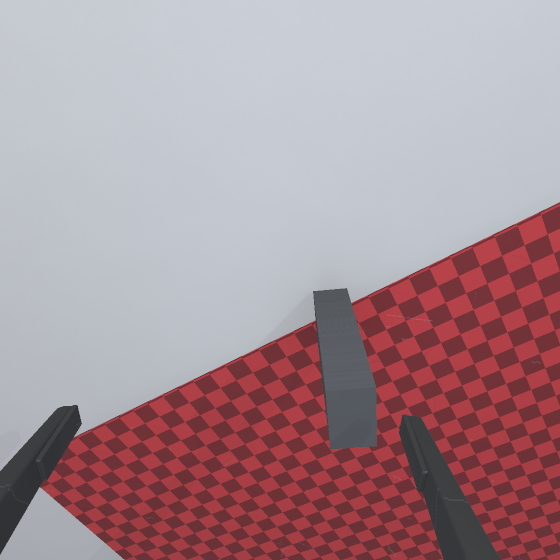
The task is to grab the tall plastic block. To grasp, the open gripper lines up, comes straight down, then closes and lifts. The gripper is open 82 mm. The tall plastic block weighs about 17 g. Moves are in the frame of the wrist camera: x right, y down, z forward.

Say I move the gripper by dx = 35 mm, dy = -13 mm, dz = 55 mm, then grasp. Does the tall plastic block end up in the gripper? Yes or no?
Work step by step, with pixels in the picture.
Open fingertips: (239, 334) and (450, 340)
Their height above the table: 15 mm
Way in: clear.
The fingers overlap it by 46 mm from their tips.
Width at the pads: 14 mm
Once gripped, the pads press on it head-on.
Weight: about 17 g
Center of mass: (339, 356), 2 mm horizontally from the middle of where it's gripped
The pads can hold that.
Answer: Yes

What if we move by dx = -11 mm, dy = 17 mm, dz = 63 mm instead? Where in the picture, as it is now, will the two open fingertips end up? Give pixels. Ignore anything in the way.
(127, 406) and (328, 411)

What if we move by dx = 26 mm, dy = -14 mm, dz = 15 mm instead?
(192, 350) and (472, 357)

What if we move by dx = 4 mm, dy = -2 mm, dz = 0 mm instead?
(97, 406) and (417, 415)
